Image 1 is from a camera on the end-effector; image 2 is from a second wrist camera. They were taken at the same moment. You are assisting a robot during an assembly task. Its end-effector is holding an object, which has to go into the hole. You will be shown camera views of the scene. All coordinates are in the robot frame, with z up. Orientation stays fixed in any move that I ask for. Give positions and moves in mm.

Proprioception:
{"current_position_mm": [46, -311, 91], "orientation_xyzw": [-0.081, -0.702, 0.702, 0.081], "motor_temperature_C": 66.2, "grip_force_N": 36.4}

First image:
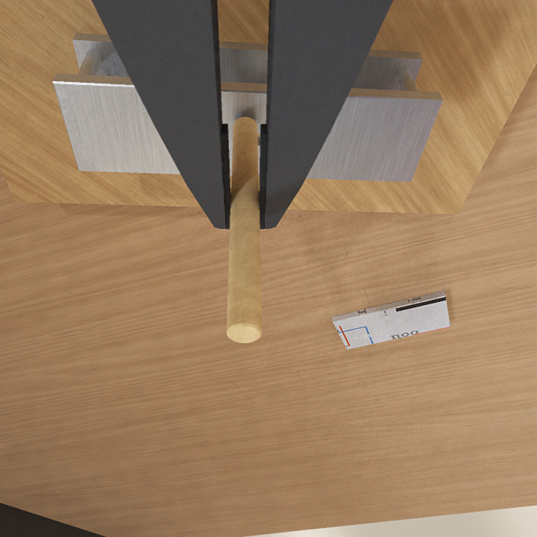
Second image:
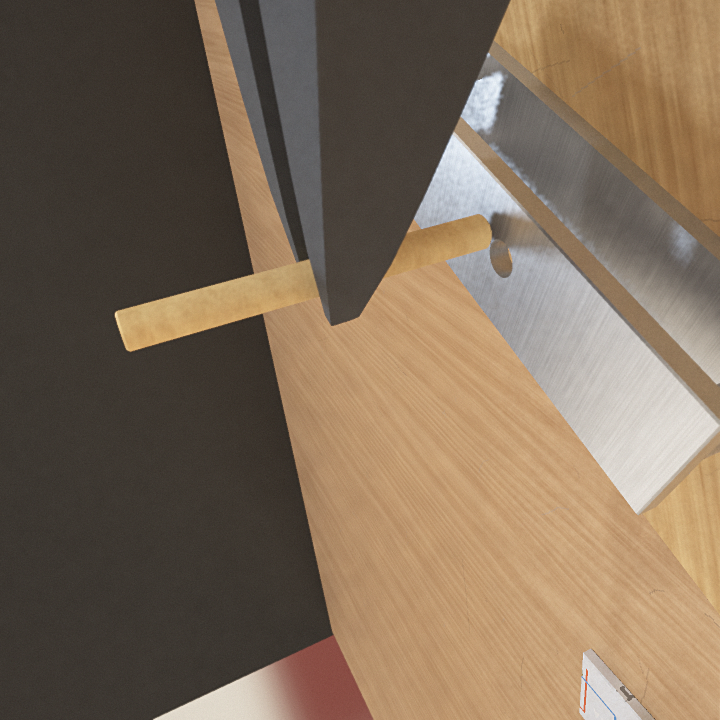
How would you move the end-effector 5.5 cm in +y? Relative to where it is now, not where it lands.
[0, 55, 0]
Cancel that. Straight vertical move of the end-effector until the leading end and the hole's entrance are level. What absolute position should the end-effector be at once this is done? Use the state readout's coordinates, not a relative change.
[46, -311, 89]
